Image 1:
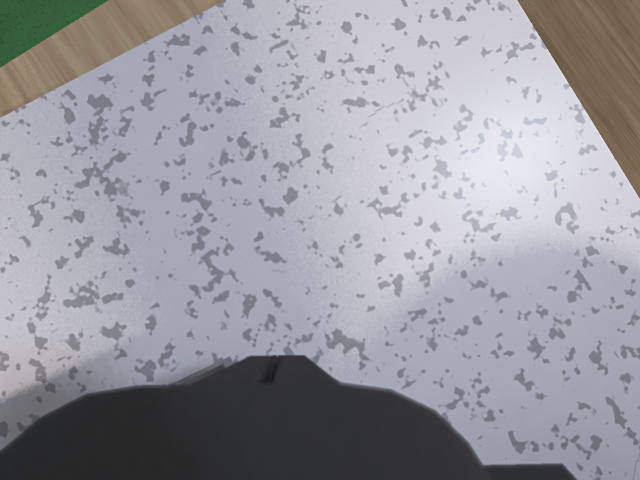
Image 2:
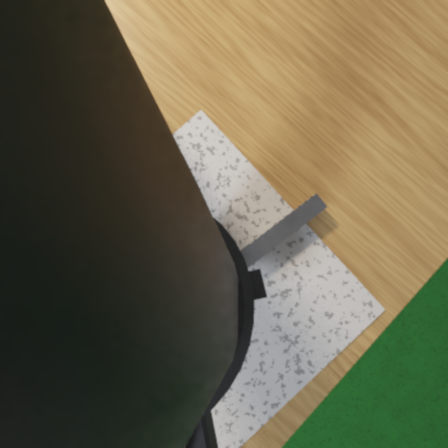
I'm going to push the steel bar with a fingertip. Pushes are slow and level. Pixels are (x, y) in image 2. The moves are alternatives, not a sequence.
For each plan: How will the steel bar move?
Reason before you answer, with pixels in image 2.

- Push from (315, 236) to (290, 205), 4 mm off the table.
Center of mass: (270, 238)
Looking along the push, its line passes 38 mm right of the center of mass.
Pushing on the right turns it counterclockwise.
Answer: It slides, and turns counterclockwise by about 30° (seen from above).

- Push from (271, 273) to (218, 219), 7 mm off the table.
Center of mass: (270, 238)
Looking along the push, its line passes 25 mm left of the center of mass.
Pushing on the left turns it clockwise.
Answer: It slides, and turns clockwise by about 50° (seen from above).

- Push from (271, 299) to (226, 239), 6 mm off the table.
Center of mass: (270, 238)
Looking along the push, its line passes 37 mm left of the center of mass.
Pushing on the left turns it clockwise.
Answer: It slides, and turns clockwise by about 35° (seen from above).

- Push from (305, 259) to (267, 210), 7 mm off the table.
Center of mass: (270, 238)
Looking along the push, its line passes 15 mm right of the center of mass.
Pushing on the right turns it counterclockwise.
Answer: It slides, and turns counterclockwise by about 40° (seen from above).

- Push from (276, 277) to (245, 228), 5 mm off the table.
Center of mass: (270, 238)
Looking along the push, its line passes 17 mm left of the center of mass.
Pushing on the left turns it clockwise.
Answer: It slides, and turns clockwise by about 35° (seen from above).

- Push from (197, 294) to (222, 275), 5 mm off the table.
Center of mass: (270, 238)
The line of the push goes through the center of mass.
That leaves almost no lever to turn it.
Answer: It slides along with almost no turn.

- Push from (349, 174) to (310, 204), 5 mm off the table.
Center of mass: (270, 238)
Looking along the push, its line passes 3 mm right of the center of mass.
That leaves almost no lever to turn it.
Answer: It slides along with almost no turn.

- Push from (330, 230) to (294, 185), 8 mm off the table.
Center of mass: (270, 238)
Looking along the push, its line passes 54 mm right of the center of mass.
Pushing on the right turns it counterclockwise.
Answer: It slides, and turns counterclockwise by about 35° (seen from above).
